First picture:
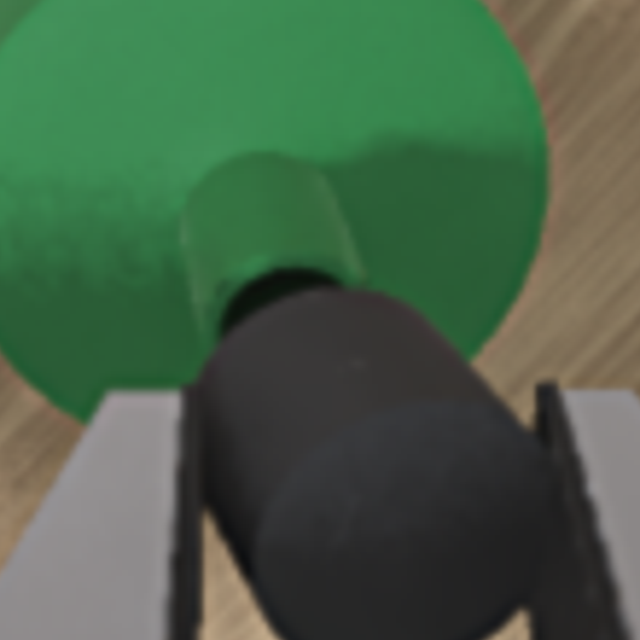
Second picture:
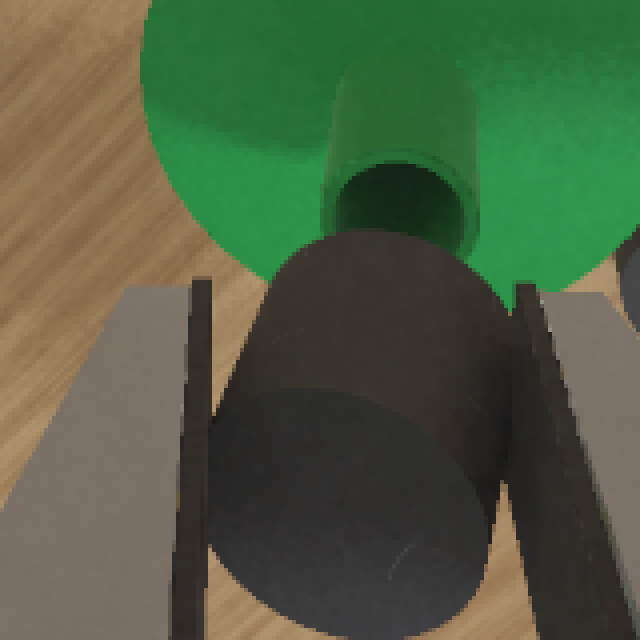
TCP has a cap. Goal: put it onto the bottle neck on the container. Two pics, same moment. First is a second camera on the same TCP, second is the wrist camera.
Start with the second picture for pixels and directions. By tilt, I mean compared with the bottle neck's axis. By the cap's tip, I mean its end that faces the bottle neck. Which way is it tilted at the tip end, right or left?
right

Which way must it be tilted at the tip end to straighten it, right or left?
left

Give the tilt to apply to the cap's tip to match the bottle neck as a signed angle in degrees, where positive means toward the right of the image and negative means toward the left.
-9°

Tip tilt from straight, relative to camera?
3° toward the camera.

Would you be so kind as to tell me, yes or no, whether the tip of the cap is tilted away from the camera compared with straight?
No

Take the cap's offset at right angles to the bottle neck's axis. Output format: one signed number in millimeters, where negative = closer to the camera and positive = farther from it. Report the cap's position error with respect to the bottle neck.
0.8

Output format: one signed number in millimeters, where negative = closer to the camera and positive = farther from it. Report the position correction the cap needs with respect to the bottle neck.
-0.8

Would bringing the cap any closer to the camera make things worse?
No
